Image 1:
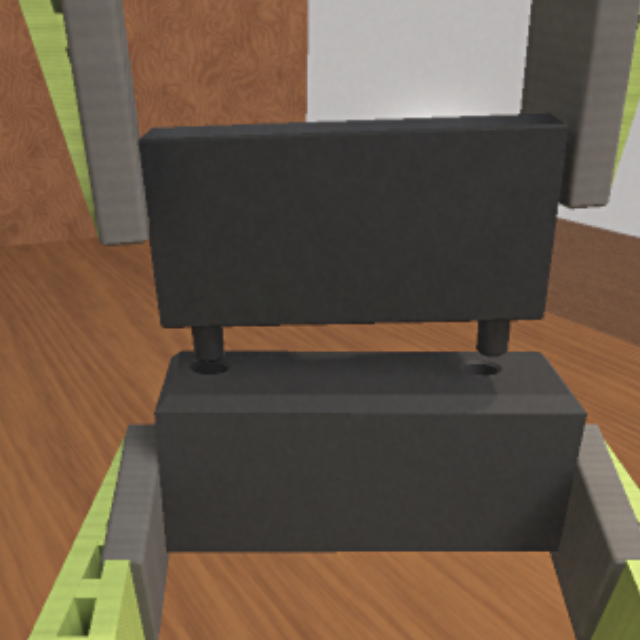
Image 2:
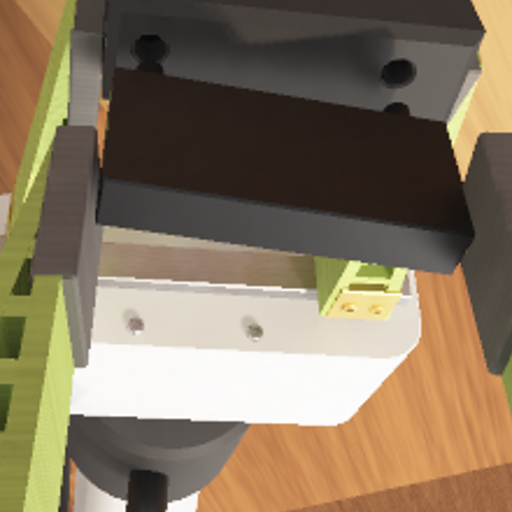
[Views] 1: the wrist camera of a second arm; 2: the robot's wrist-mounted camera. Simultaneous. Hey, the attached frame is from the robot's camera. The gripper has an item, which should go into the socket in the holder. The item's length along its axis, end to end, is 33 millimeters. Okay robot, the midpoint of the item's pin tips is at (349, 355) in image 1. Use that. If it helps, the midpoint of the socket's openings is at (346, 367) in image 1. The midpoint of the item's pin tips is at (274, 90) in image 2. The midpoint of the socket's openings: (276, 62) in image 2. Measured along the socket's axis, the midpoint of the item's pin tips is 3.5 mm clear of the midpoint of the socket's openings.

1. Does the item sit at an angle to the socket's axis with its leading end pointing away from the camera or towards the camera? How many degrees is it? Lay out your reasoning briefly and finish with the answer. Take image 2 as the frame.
Leading end at (274, 90)
30 mm back along its center line: (284, 214)
If it were straight, that would be at (295, 210)
The difference has a component of 1.7 px away from the camera
At about 4.65 px/mm, that's 1.7 / 4.65 = 0.4 mm
Its rear end leans asin(0.4 / 30) = 1° that way, so its leading end points towards the camera
Final answer: Towards, 1°
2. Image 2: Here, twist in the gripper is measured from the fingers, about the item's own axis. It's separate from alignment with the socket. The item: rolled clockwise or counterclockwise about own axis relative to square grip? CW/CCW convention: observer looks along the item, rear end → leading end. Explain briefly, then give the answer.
Across its leading end, its midline runs from (136, 67) to (407, 112)
Square in the fingers, that would run from (134, 88) to (414, 92)
So it's rolled about 11° clockwise
Final answer: Clockwise
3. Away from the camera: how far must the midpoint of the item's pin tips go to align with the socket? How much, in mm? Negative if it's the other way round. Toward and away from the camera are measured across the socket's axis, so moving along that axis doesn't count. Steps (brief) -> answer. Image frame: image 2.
Image 2: leading end at (274, 90), socket at (276, 62)
Image 1: leading end at (349, 355), socket at (346, 367)
Let g be the gap along the axis, d the offset away from image 2's camera, and s the offset to the right in image 2
s ≈ -1.1 mm
In image 2 it looks 4.7 mm out along the axis: 0.59 g + 0.81 d = 4.7
In image 1 it looks 1.9 mm out along the axis: 0.93 g - 0.34 d + 0.16 s = 1.9
Solving: g = 3.4 mm, d = 3.3 mm
Final answer: -3.3
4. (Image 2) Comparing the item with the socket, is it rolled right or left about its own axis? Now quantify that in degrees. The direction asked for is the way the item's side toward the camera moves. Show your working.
Across its leading end, its midline runs from (136, 67) to (407, 112)
Matched to the socket, that would run from (135, 73) to (410, 106)
So it's rolled about 3° right
Final answer: Right, 3°
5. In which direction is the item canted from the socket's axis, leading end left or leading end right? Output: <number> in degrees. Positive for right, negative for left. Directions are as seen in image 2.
3
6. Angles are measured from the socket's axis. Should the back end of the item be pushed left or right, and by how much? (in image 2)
Right, 3°
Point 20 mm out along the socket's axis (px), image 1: (351, 243)
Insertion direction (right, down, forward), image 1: [-0.01, 0.86, 0.51]
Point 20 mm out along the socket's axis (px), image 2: (289, 135)
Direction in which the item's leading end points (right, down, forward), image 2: [0.01, -0.72, 0.70]
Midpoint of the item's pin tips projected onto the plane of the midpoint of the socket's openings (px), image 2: (272, 78)
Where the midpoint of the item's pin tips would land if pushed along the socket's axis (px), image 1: (348, 375)
